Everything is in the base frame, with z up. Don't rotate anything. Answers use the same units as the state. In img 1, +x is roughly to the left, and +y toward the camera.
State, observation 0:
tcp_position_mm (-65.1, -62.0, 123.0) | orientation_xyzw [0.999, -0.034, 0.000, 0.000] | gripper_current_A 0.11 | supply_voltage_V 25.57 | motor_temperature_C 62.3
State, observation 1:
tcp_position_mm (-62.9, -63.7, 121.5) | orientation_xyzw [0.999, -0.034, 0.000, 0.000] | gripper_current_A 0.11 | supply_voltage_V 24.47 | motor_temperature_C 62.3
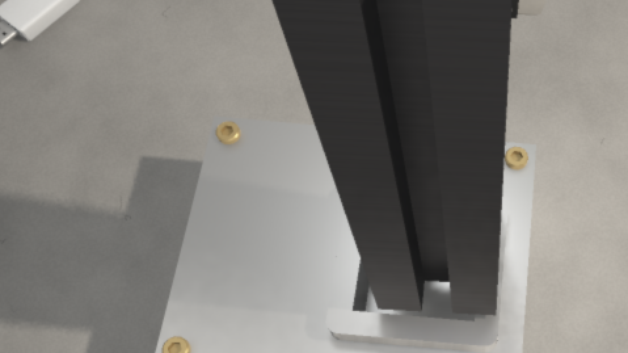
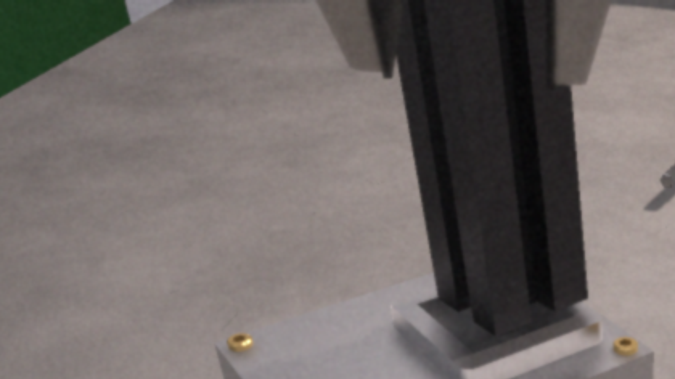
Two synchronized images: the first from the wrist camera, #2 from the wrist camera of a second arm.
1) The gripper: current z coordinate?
121.5 mm
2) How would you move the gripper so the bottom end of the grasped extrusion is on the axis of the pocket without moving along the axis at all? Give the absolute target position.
(-57.2, -64.3, 121.5)
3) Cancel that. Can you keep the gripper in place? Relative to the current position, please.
(0.0, 0.0, 0.0)
